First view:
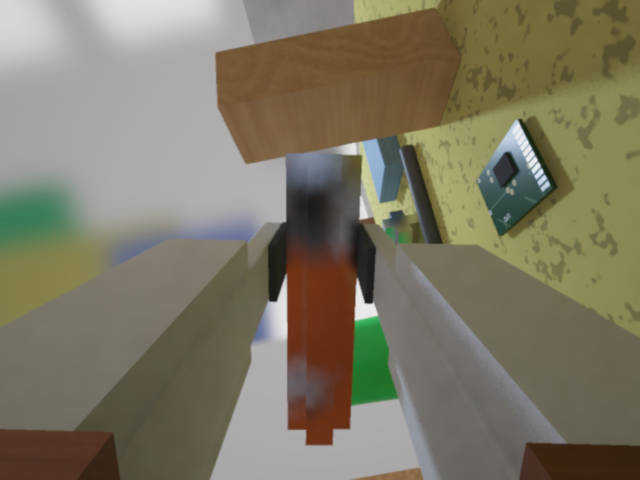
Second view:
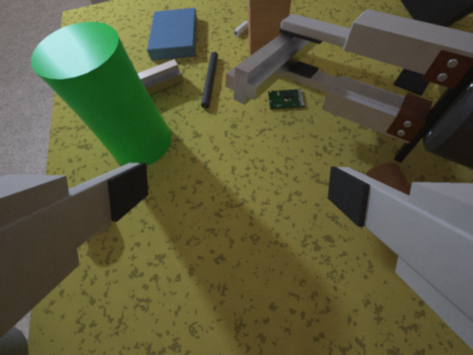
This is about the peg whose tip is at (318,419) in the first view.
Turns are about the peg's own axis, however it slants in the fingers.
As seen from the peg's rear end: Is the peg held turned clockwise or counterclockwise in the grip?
counterclockwise
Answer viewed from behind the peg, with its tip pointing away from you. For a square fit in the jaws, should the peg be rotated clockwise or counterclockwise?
clockwise
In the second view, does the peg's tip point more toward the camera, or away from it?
toward
